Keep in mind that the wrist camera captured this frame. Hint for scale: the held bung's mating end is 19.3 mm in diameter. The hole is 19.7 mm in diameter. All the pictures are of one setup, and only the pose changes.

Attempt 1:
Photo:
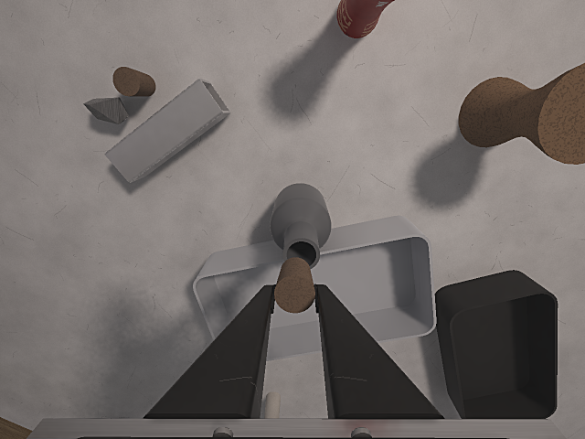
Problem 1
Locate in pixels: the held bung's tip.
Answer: [295, 271]
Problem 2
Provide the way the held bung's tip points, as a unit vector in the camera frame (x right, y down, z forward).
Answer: [0.02, -0.21, 0.98]
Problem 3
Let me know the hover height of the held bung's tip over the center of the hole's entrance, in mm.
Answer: 19.8 mm

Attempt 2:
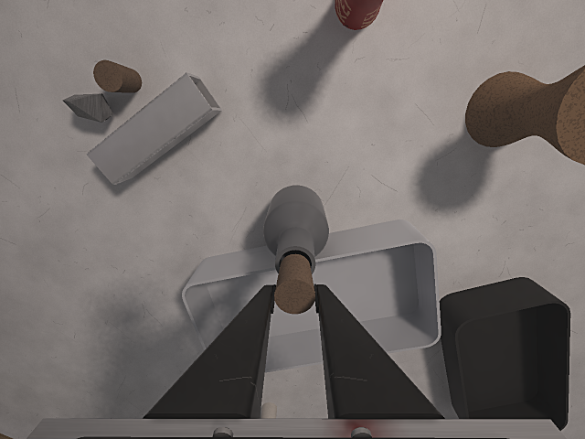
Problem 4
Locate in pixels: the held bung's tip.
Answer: [295, 267]
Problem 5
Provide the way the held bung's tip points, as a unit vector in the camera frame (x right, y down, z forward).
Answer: [0.01, -0.35, 0.94]
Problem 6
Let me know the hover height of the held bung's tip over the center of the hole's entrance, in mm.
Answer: 3.5 mm

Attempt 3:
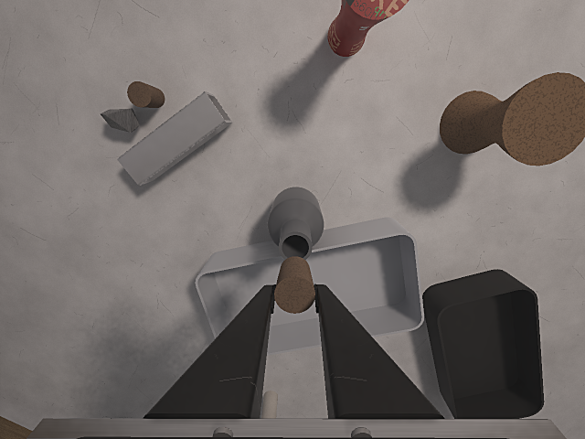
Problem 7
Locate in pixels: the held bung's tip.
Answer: [295, 270]
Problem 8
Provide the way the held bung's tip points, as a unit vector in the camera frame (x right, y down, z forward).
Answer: [0.01, -0.25, 0.97]
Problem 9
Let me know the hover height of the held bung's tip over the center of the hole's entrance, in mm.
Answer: 39.6 mm
